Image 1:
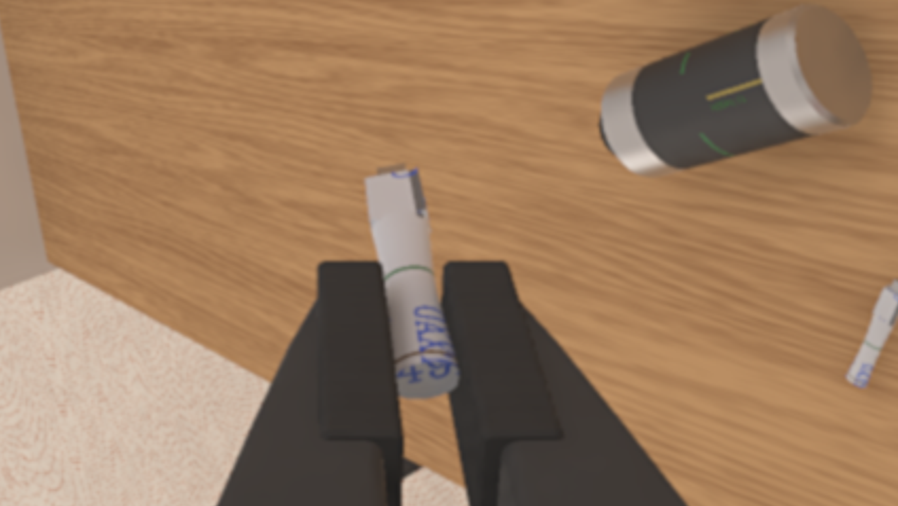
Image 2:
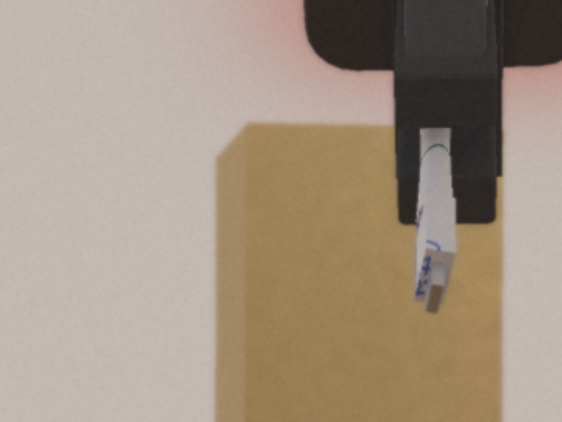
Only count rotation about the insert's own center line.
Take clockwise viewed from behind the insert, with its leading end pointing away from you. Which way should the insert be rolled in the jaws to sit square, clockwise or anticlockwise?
Clockwise
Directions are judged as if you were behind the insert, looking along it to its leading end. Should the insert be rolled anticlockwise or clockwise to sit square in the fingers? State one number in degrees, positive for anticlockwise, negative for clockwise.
-12
